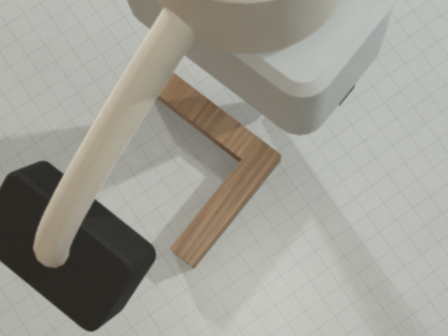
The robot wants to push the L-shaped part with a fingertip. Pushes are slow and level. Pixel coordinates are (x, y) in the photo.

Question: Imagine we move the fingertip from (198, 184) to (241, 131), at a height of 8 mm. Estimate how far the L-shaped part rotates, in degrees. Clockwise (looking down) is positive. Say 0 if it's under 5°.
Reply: 0
